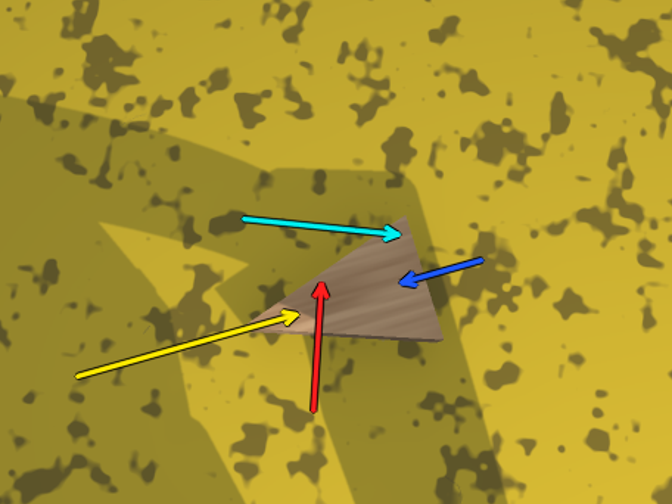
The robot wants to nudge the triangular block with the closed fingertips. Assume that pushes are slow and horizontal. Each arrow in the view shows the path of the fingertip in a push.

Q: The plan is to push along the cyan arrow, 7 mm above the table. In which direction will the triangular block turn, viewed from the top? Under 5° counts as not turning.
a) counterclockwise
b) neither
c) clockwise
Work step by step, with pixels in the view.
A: The push goes from (244, 219) to (397, 234).
In the view, it goes mostly right.
The center of mass is at (363, 296).
The push's line passes above the center of mass.
Pushing right, above the center of mass, turns it clockwise.
Answer: c
